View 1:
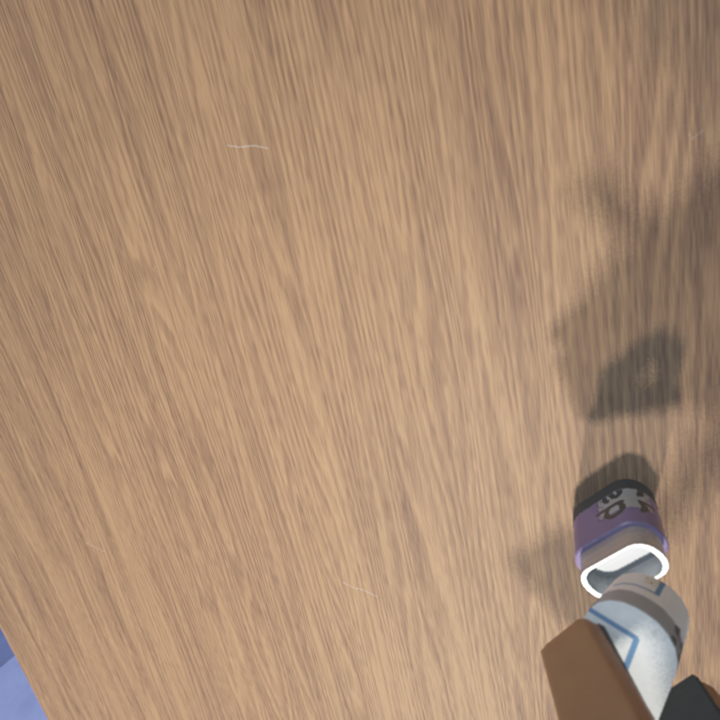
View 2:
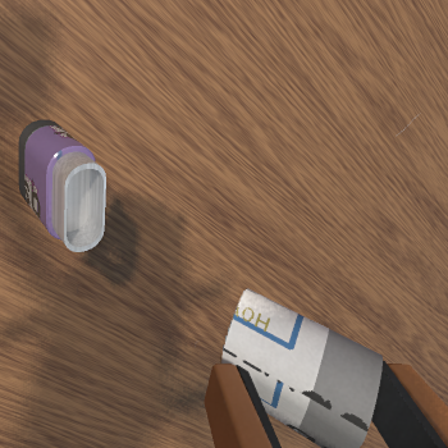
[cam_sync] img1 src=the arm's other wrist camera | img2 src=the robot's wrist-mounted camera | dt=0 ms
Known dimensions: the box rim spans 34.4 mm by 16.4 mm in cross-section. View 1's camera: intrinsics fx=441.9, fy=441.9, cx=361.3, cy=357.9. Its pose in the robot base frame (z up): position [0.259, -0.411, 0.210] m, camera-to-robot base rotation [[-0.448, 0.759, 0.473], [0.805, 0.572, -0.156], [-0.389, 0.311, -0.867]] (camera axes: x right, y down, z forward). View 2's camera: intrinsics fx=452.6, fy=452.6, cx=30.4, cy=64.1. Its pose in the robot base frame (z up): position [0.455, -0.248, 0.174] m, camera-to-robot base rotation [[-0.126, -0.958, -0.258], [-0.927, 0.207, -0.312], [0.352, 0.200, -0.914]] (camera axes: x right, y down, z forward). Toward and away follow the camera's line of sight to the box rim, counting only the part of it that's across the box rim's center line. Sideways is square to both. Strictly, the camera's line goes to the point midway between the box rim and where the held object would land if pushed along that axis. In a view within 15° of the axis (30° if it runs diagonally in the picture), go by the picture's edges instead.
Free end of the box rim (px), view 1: x=622, y=572
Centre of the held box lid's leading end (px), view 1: x=635, y=639
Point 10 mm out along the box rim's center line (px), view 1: x=626, y=592
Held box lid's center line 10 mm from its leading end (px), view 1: x=628, y=652
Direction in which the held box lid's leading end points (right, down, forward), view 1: [0.65, 0.13, 0.75]
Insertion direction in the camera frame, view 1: [0.39, -0.31, 0.87]
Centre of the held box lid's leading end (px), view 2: x=233, y=337
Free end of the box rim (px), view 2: x=85, y=208
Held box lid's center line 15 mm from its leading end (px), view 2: x=295, y=372
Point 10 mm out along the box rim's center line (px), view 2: x=98, y=223
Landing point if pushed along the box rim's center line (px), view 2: x=128, y=233
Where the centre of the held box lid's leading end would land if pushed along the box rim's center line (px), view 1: x=615, y=522

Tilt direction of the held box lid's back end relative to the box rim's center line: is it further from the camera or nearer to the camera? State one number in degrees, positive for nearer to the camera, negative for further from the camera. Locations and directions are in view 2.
-25

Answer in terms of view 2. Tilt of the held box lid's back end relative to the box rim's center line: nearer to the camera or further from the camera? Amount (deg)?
25° further

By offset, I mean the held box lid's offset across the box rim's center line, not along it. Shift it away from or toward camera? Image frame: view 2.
Toward

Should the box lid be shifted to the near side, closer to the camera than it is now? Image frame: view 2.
Yes

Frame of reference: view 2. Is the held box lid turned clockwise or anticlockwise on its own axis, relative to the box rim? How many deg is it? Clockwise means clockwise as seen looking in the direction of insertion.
30° anticlockwise

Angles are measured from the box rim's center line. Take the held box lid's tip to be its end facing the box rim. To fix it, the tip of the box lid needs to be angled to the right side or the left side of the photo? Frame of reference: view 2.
It needs to be angled to the right side.

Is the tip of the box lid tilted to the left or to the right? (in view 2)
The tip is tilted to the left.

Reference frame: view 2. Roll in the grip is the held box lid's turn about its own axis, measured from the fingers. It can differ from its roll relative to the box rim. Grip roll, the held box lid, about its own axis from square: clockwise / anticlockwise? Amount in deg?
25° anticlockwise

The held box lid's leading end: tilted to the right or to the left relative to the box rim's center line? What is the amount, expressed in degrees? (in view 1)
12° right

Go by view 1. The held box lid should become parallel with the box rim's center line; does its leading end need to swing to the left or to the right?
Left
